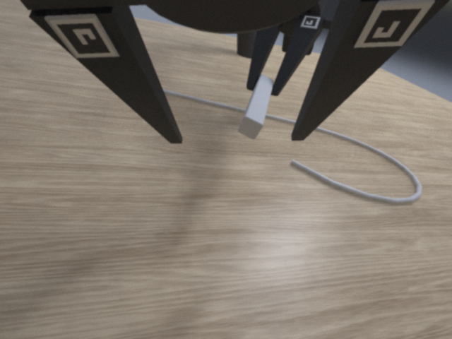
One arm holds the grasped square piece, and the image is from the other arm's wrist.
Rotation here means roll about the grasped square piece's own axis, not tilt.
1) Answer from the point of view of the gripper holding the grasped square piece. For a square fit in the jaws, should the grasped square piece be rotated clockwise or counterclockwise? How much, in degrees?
Clockwise, 19 degrees
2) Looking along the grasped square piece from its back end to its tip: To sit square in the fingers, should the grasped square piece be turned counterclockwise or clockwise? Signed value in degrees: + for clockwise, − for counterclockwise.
19
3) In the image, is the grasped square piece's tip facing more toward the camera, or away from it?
Toward
